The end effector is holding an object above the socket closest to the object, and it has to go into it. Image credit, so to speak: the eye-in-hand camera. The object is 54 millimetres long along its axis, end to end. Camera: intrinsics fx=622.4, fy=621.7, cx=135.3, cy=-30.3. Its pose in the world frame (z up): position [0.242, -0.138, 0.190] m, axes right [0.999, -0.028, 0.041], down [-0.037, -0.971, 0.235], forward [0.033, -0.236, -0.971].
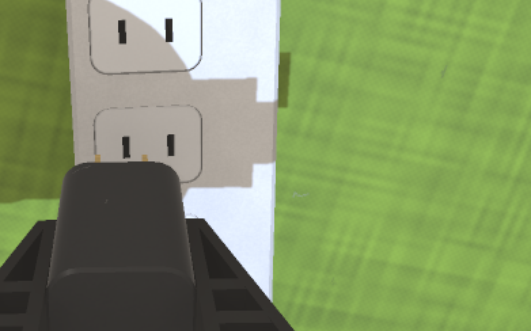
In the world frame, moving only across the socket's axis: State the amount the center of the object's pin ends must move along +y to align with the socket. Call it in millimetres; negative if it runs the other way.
1.4
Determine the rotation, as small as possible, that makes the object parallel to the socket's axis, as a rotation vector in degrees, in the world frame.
[-3, 1, 0]
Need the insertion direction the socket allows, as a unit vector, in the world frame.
[0.00, 0.00, -1.00]
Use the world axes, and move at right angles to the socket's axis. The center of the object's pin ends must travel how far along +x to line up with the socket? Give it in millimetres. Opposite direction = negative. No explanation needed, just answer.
7.9
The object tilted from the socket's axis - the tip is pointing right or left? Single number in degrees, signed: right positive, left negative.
1
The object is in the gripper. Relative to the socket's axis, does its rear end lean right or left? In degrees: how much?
1° left
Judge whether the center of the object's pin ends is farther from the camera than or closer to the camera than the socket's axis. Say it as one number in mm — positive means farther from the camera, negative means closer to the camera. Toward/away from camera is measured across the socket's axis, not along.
1.1
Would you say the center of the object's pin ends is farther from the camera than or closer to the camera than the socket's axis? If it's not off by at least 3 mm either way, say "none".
none
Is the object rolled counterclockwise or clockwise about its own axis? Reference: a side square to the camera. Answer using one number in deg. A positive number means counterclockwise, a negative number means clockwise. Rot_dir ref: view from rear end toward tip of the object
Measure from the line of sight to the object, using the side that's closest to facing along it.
0
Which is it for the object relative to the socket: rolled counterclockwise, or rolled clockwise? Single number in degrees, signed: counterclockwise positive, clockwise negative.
-2
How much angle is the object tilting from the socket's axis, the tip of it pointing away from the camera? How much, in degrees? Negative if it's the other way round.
-3
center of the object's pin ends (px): x=121, y=163
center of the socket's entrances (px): x=148, y=146
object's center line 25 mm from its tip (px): x=121, y=225
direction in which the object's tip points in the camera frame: [-0.02, -0.28, 0.96]
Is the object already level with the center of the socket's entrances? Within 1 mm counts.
no
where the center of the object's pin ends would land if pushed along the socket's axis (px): x=120, y=152
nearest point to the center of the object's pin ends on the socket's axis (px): x=149, y=157
